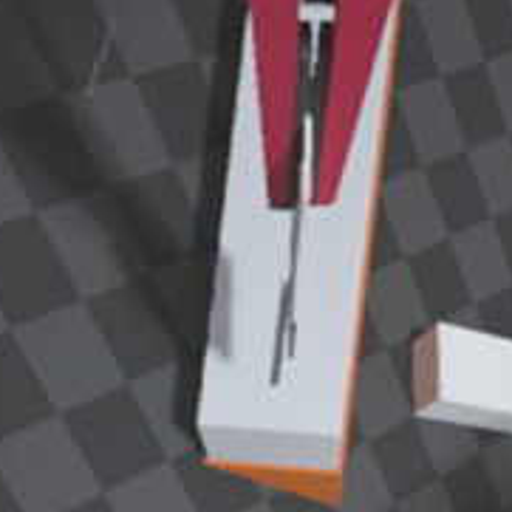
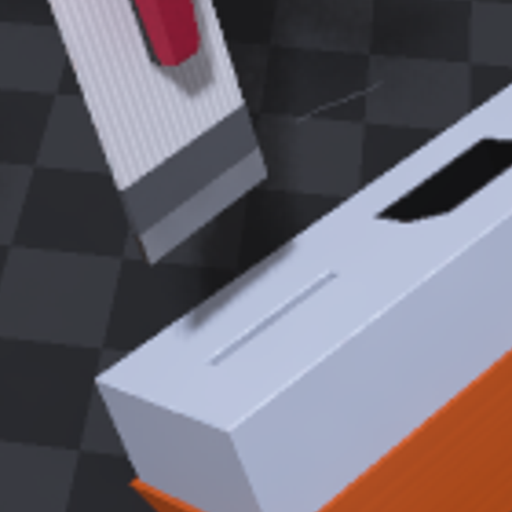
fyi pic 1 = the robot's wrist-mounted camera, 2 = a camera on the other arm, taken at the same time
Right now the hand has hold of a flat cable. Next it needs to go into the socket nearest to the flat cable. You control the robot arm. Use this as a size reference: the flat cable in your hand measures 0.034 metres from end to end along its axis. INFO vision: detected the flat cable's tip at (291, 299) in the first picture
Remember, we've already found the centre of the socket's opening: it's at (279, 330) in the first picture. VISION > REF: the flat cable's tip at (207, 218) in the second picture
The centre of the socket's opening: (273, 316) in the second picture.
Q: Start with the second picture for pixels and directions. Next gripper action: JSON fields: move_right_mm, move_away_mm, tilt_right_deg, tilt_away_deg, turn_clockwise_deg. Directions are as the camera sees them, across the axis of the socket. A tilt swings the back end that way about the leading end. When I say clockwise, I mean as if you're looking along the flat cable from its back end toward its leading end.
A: {"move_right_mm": 3.1, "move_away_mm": 6.4, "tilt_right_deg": -3, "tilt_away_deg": 5, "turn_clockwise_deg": 6}
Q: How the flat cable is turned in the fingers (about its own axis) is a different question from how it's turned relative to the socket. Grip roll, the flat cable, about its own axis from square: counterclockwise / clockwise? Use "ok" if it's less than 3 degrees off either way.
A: ok
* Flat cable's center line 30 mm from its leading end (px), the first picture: (305, 144)
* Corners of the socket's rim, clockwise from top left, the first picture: (280, 276), (291, 277), (278, 385), (267, 384)
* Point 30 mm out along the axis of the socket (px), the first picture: (268, 209)
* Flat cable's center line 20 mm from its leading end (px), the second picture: (156, 68)
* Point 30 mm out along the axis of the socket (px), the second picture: (190, 105)
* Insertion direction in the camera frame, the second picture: [0.36, 0.88, 0.32]
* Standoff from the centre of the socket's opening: 18 mm
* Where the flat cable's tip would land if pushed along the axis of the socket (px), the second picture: (259, 346)
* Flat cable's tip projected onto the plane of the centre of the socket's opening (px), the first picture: (295, 361)
